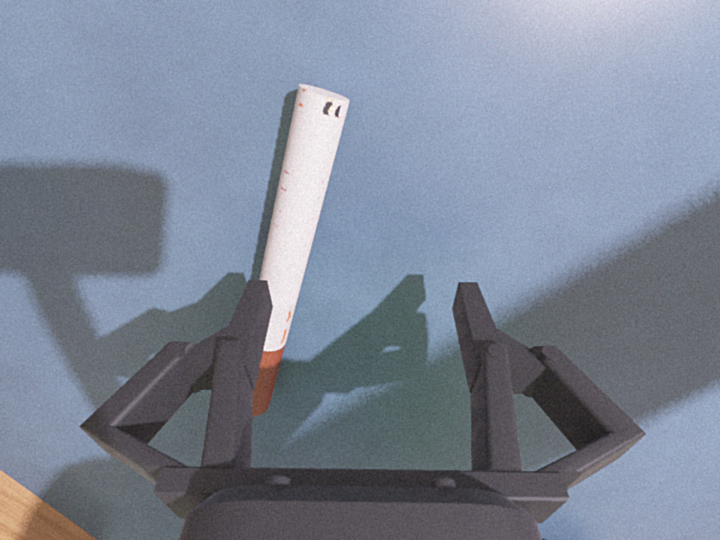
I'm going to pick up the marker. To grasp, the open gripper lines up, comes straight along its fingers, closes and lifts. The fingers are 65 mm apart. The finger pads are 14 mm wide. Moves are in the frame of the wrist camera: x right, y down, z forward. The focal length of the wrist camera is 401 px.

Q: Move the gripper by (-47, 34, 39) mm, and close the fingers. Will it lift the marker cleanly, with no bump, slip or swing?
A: Yes
